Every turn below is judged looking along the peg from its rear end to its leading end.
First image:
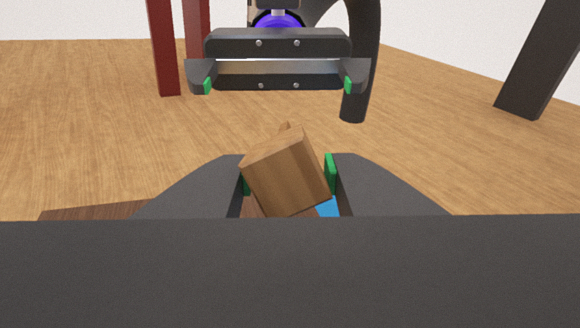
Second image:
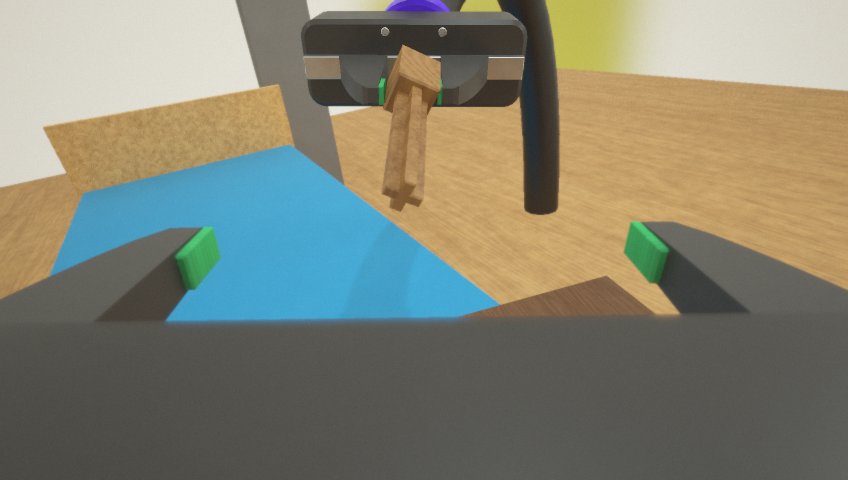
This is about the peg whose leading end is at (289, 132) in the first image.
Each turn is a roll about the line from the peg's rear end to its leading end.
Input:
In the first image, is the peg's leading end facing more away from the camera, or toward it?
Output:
away
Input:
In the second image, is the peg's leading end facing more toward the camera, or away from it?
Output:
toward
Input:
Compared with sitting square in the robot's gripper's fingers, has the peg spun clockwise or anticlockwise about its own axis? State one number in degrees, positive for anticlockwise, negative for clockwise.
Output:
24.7
